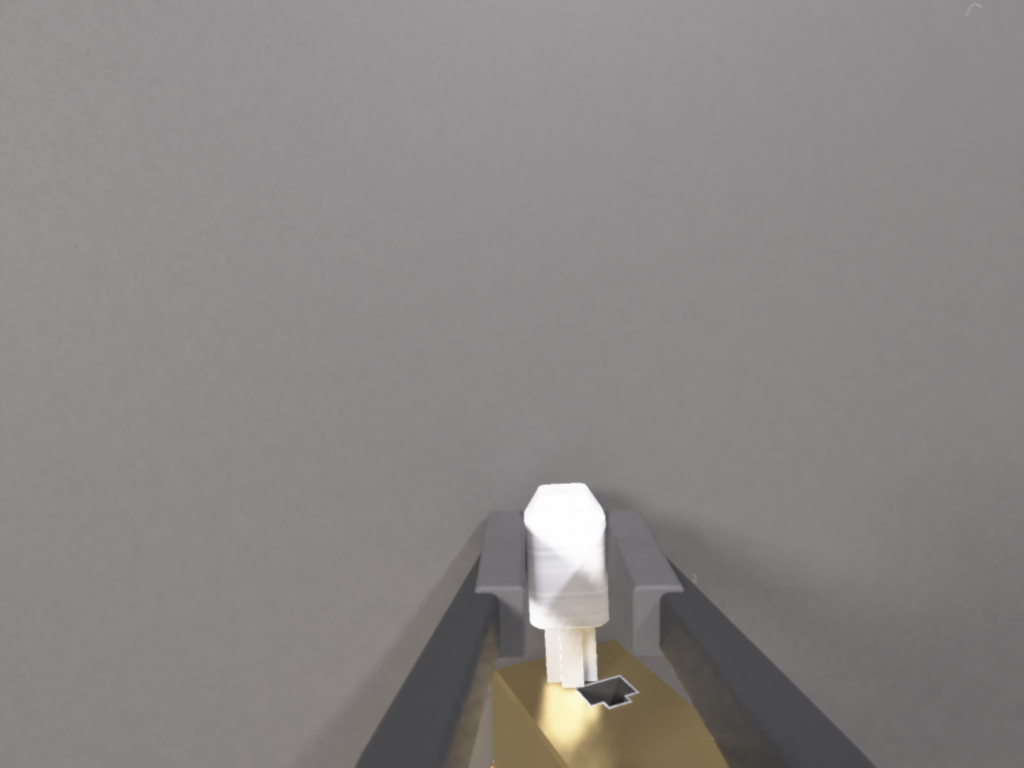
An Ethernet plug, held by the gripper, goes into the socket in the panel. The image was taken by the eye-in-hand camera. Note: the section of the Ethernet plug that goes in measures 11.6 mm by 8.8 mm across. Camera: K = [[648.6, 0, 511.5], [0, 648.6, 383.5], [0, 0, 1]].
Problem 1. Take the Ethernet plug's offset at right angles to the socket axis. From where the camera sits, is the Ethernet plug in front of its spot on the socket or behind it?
behind
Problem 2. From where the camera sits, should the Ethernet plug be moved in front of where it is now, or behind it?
in front
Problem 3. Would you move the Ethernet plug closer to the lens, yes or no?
Yes
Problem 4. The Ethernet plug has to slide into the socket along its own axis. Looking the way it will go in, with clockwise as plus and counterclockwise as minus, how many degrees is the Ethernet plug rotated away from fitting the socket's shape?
+25°
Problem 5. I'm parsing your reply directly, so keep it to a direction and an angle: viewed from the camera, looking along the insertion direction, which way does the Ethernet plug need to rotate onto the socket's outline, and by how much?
counterclockwise 25°
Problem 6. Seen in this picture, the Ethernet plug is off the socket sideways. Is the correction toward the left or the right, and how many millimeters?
Toward the right, 8.0 mm
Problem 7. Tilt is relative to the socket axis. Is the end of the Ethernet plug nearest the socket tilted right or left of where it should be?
right
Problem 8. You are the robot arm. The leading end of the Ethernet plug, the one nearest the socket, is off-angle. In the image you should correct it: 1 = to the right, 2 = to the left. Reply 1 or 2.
2
